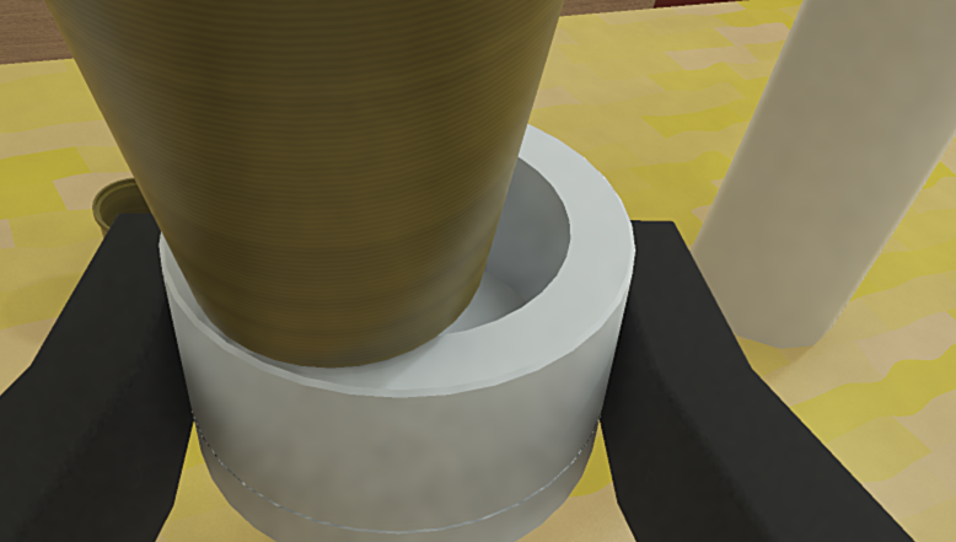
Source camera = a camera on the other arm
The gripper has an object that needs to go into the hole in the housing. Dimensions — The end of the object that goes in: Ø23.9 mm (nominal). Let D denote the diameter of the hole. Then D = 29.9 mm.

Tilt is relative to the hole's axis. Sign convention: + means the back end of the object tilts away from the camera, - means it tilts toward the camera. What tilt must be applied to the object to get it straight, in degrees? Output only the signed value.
+7.9

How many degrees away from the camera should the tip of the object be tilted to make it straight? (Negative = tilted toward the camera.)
-7.9°

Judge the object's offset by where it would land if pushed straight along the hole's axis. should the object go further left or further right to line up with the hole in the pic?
further right

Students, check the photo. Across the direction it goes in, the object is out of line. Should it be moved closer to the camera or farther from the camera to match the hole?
Farther

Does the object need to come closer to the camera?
No.
